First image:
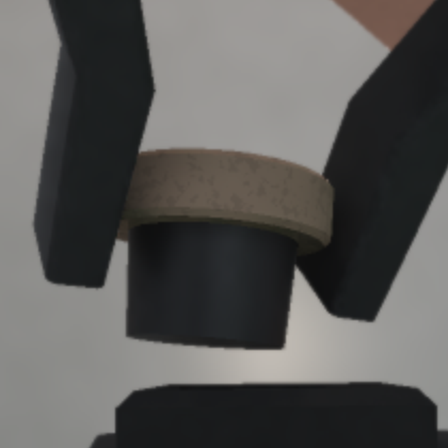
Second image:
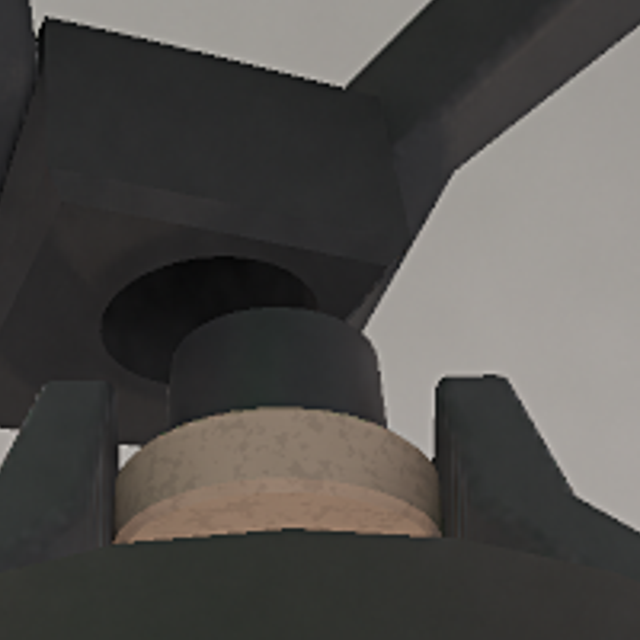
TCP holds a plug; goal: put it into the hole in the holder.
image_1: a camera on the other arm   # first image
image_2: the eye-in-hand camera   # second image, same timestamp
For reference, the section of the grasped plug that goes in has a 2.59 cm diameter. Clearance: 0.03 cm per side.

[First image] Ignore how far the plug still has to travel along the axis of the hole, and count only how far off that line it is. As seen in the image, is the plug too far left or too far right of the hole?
Too far left
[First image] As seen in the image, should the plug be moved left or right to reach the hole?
Right
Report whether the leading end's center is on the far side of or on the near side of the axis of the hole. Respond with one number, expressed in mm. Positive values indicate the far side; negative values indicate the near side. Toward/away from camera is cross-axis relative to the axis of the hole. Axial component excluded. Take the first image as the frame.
-2.5
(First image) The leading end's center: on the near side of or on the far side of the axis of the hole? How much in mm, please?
near side, 2.5 mm
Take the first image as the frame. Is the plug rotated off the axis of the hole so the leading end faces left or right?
left
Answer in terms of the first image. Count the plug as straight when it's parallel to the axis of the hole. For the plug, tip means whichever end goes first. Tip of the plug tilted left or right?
Left
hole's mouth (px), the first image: [248, 386]
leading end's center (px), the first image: [205, 342]
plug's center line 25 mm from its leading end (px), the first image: [217, 183]
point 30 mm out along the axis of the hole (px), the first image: [245, 196]
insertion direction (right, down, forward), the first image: [0.01, 1.00, 0.06]
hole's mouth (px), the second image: [210, 325]
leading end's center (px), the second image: [275, 368]
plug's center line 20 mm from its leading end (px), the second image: [277, 519]
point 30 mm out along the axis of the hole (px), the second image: [234, 548]
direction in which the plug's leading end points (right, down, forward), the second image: [0.00, -0.85, 0.53]
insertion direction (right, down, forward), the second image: [-0.10, -0.84, 0.53]
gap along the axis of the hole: 7.0 mm
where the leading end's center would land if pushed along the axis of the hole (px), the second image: [268, 320]
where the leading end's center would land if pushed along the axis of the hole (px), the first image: [205, 387]
